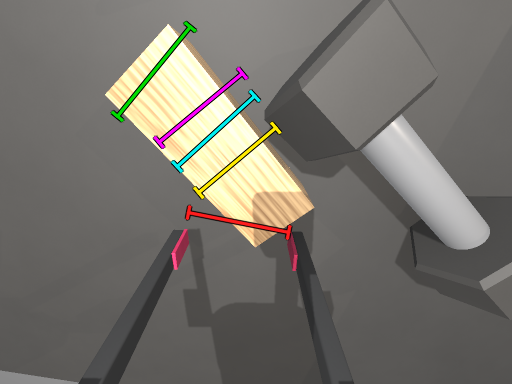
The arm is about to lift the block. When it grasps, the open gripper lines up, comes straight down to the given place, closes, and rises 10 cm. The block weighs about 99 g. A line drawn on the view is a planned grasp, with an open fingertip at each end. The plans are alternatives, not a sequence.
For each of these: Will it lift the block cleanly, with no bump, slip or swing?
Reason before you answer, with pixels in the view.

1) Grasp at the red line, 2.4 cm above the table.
Open fingertips: (188, 212) and (288, 232)
Way in: clear.
The fingers overlap it by 1.1 cm from their tips.
They meet a corner or a slope.
That's too steep for friction to hold.
Answer: No

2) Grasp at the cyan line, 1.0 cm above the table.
Open fingertips: (177, 166) and (254, 96)
Way in: clear.
The fingers overlap it by 2.6 cm from their tips.
Width at the pads: 4.2 cm
Once gripped, the pads press on it head-on.
Weight: about 99 g
Center of mass: (224, 148), 1.0 cm horizontally from the middle of where it's gripped
The pads can hold that.
Answer: Yes

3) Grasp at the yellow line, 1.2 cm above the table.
Open fingertips: (198, 192) and (275, 127)
Way in: a finger hits the dumbbell at (292, 116).
Answer: No
